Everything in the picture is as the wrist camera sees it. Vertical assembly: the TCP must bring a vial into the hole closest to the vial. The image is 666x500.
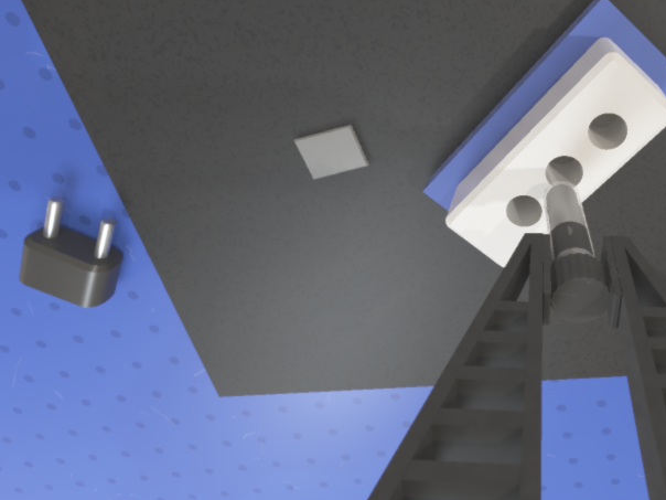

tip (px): [560, 194]

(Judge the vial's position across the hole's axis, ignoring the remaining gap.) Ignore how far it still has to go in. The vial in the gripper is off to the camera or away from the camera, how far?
Away from the camera, 3.3 mm.

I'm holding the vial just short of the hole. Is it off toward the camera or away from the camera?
It's off away from the camera.

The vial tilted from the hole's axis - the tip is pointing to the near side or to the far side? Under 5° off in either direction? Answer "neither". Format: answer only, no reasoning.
neither

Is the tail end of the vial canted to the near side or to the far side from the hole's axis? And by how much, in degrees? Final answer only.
far side, 4°
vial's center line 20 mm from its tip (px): [568, 237]
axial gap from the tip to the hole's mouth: 7.2 mm
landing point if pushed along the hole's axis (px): [560, 183]
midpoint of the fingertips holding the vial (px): [575, 250]

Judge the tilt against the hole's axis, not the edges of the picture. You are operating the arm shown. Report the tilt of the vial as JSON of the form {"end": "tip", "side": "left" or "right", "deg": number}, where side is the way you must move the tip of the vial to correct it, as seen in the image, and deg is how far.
{"end": "tip", "side": "right", "deg": 4}

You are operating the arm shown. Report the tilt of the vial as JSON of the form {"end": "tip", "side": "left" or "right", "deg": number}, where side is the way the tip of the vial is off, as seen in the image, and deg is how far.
{"end": "tip", "side": "left", "deg": 4}
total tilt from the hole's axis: 5°
